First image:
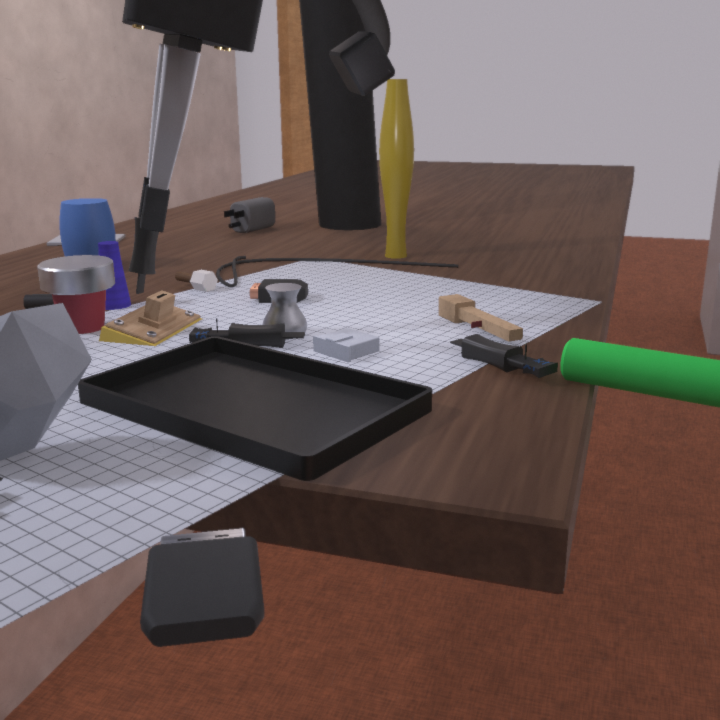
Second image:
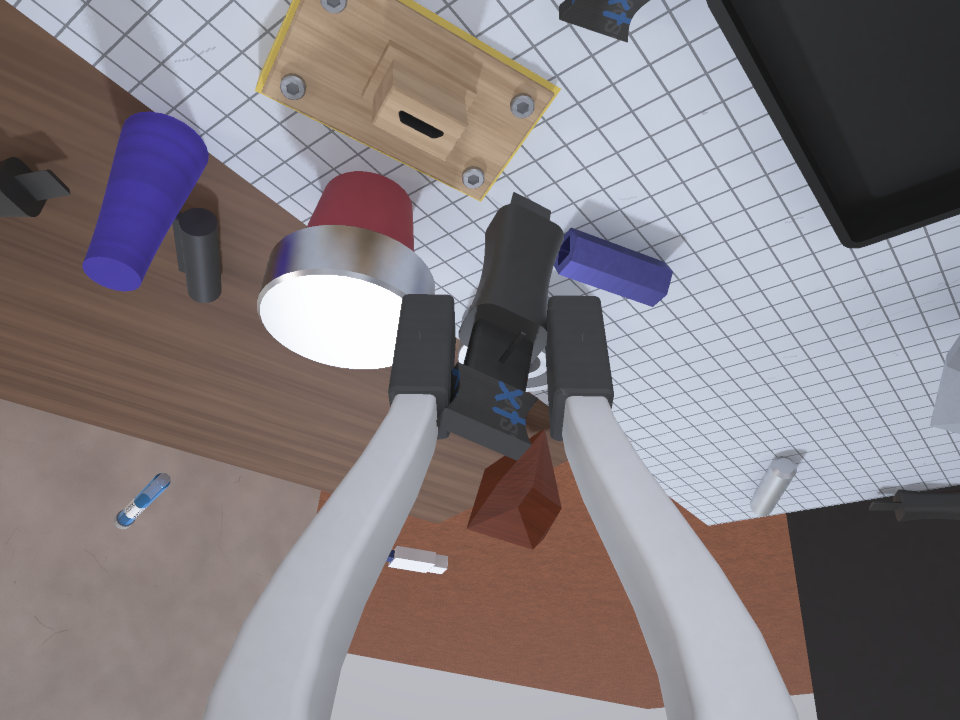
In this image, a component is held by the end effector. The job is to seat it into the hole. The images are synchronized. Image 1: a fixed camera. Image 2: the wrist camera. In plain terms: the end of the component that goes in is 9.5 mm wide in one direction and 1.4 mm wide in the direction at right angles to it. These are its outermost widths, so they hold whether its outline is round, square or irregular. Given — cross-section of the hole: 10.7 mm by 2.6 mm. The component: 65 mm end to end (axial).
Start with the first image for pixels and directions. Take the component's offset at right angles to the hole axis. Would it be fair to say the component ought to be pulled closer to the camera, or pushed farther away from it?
pushed
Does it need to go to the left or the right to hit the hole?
right
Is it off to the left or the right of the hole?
left
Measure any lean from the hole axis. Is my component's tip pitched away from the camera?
No.
